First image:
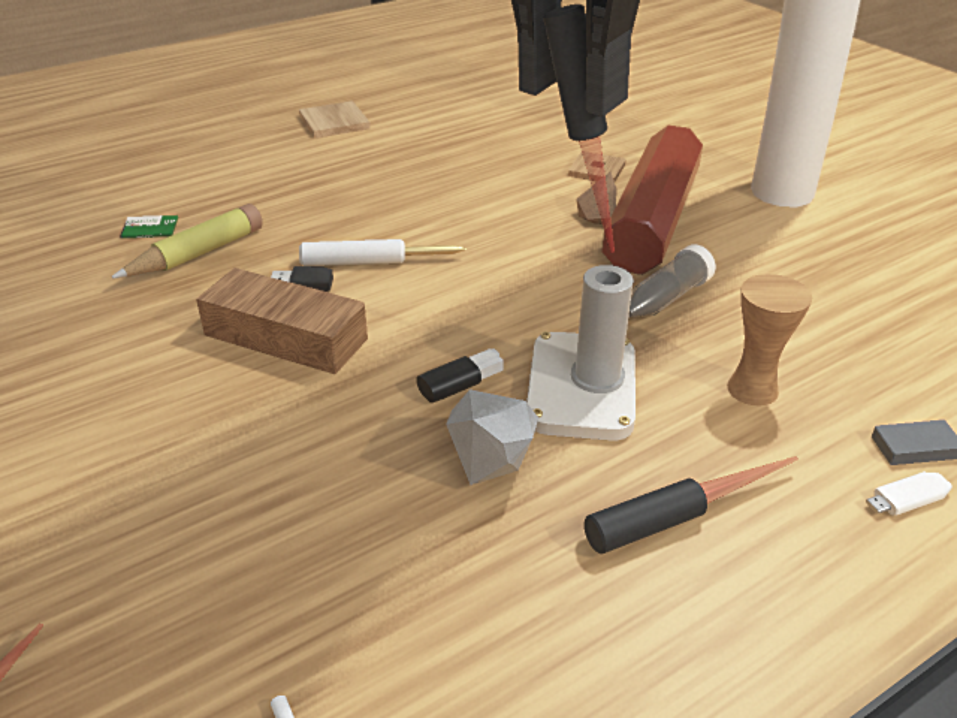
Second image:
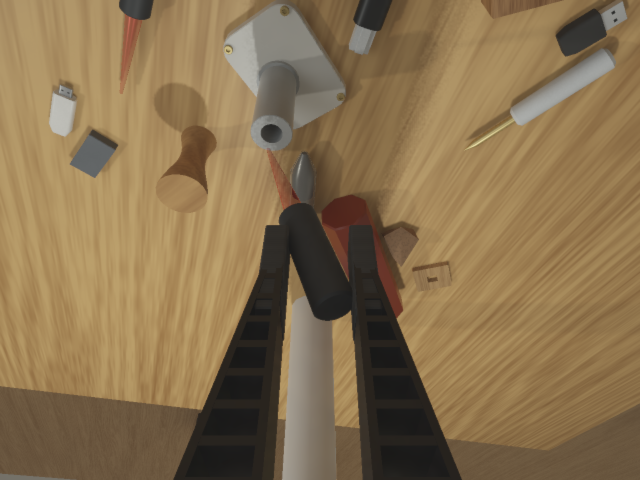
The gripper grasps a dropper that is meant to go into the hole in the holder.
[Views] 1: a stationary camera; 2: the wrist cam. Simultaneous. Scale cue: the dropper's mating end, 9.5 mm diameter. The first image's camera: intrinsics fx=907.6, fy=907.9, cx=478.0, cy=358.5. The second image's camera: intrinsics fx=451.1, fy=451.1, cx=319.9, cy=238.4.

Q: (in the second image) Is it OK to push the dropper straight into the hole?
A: No. Swing the dropper's tail end 17° to the left and 5° away from the viewer, pivoting on its tip. Then slide it straight in.

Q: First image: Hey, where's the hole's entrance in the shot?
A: (608, 278)

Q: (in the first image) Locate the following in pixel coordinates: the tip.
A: (612, 252)

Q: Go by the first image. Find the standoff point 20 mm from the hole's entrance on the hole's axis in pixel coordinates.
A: (612, 240)

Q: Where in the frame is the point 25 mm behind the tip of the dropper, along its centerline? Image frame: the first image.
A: (601, 199)

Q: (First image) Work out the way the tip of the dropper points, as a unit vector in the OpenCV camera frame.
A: [0.25, 0.86, 0.45]

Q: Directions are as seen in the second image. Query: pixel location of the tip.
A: (268, 149)

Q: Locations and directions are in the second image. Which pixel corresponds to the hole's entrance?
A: (271, 133)

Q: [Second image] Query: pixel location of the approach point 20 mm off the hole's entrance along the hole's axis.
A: (268, 156)

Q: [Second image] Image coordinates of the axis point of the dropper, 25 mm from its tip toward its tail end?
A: (280, 177)

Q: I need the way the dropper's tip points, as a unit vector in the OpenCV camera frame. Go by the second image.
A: [-0.31, -0.67, 0.67]

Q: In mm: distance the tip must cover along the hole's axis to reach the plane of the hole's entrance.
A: 14 mm

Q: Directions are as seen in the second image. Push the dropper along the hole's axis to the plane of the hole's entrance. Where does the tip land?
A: (270, 133)

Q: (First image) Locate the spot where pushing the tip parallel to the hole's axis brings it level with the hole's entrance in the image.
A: (609, 278)

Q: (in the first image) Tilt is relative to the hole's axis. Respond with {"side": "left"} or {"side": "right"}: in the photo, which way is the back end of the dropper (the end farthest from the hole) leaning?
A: {"side": "left"}
